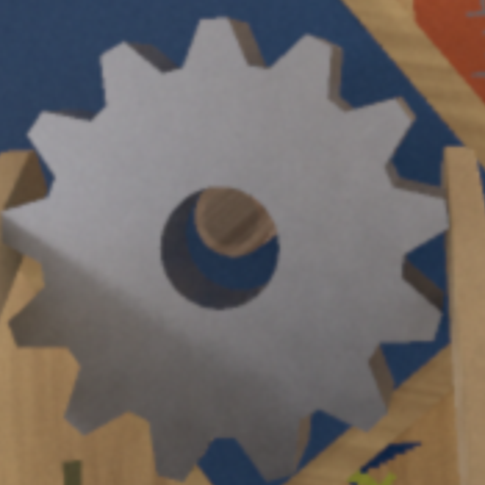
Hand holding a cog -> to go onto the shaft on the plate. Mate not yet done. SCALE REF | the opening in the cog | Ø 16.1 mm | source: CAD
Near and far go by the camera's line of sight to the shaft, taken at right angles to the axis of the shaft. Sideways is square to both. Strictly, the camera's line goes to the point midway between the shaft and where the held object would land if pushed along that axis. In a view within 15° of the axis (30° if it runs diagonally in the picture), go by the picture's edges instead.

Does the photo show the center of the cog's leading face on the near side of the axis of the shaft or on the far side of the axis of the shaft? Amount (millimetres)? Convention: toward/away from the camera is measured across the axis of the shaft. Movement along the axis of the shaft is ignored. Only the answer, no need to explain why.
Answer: near side, 5.5 mm
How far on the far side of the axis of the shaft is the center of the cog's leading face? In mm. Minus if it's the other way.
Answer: -5.5
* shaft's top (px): (231, 217)
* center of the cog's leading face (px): (240, 233)
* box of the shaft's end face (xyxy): [203, 188, 258, 245]
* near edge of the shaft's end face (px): (255, 203)
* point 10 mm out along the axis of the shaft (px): (214, 225)
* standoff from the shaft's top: 18.3 mm
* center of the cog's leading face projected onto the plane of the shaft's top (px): (268, 216)
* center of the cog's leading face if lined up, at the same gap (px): (198, 234)
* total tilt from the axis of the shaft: 1 degree
